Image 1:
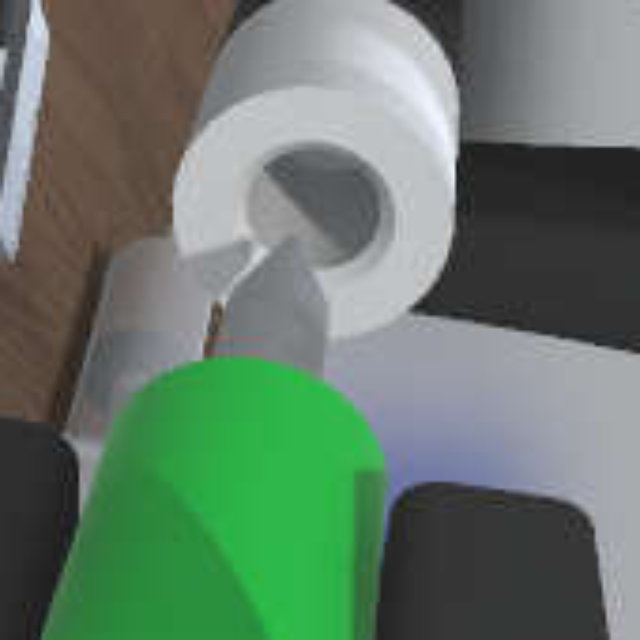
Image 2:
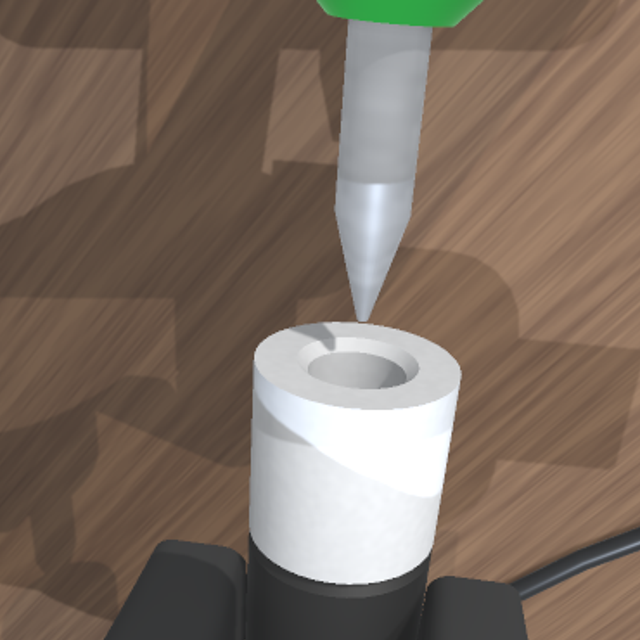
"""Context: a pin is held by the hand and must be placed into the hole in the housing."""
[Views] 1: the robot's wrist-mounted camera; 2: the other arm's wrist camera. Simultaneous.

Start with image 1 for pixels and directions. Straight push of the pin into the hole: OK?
Yes. It's lined up and straight, so slide it straight in.
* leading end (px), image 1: (292, 241)
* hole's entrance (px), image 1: (311, 217)
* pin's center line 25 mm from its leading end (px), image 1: (228, 557)
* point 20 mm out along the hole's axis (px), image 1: (269, 440)
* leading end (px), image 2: (362, 319)
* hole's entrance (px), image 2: (358, 361)
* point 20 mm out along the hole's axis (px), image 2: (390, 35)
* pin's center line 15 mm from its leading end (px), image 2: (385, 77)
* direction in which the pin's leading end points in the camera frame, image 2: [-0.08, 0.85, 0.51]
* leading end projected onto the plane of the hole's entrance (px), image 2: (358, 357)
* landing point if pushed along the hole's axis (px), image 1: (298, 215)
